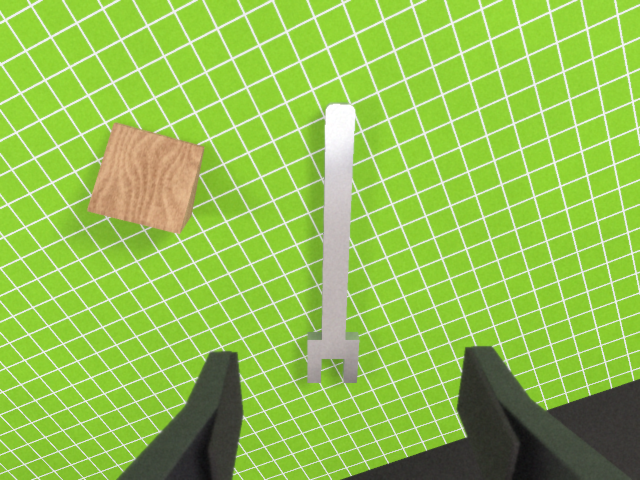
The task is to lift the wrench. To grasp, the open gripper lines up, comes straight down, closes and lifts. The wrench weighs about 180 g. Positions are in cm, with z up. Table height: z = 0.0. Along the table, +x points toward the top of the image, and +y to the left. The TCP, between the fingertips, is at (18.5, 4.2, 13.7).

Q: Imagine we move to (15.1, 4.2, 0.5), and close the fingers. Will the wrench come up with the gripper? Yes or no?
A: Yes

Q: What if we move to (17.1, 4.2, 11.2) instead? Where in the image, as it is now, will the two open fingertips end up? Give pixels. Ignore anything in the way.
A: (253, 365) and (433, 361)

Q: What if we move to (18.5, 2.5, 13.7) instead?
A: (300, 382) and (518, 377)

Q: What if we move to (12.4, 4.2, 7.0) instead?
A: (269, 388) and (402, 385)

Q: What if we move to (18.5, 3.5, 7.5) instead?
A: (279, 277) and (432, 274)

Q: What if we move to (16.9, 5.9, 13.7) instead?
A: (185, 425) and (396, 420)

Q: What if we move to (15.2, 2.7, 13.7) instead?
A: (297, 464) and (496, 460)

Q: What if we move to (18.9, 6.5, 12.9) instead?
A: (163, 352) and (374, 347)

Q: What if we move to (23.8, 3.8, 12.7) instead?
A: (246, 189) and (488, 185)
